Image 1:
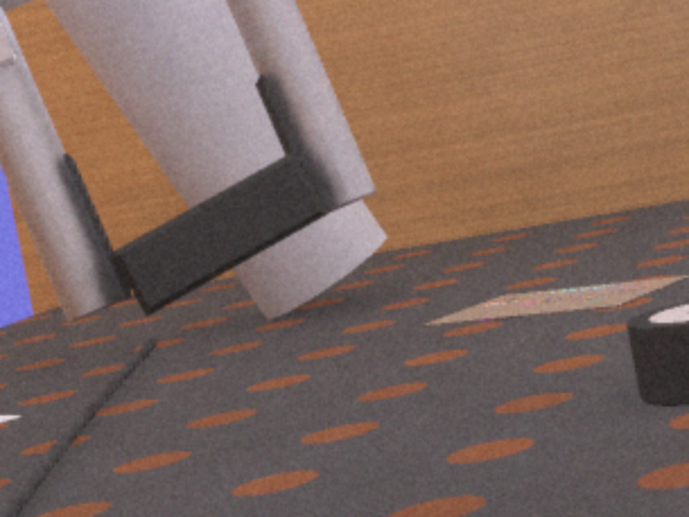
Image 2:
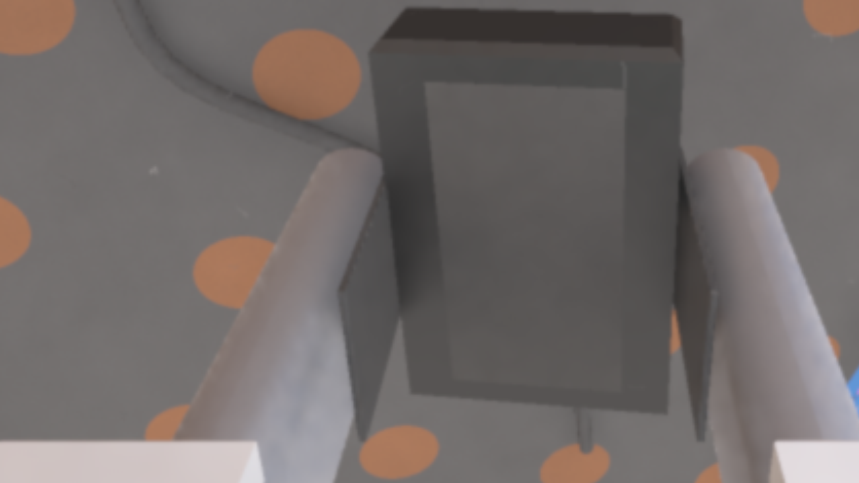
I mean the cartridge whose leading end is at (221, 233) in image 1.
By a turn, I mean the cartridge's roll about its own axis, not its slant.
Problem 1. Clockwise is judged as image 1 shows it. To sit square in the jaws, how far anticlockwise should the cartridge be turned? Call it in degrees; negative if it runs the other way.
-6
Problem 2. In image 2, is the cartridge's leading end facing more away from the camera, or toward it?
Away
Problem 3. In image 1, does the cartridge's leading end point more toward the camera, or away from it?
Toward
